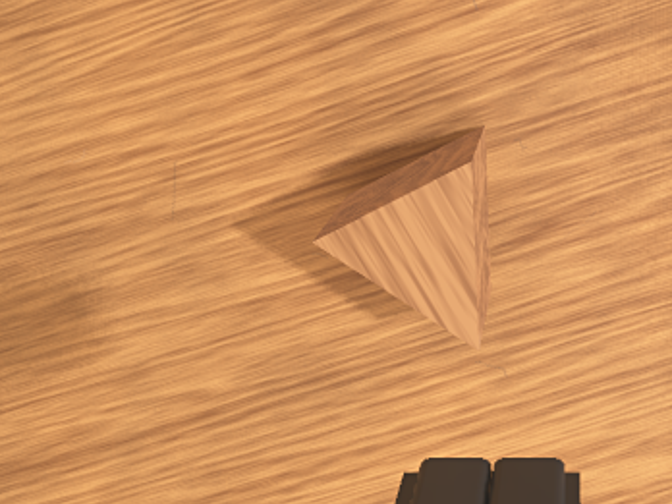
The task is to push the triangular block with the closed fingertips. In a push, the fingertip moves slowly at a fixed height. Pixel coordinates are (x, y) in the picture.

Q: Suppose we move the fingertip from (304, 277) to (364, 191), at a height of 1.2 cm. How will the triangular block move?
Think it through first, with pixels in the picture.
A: In the picture, it goes mostly up.
The center of mass is at (432, 227). Projected to the push's height, it's at (436, 217).
The push's line passes left of the center of mass.
Pushing up, left of the center of mass, turns it clockwise.
Answer: It slides, and turns clockwise by about 40° (seen from above).
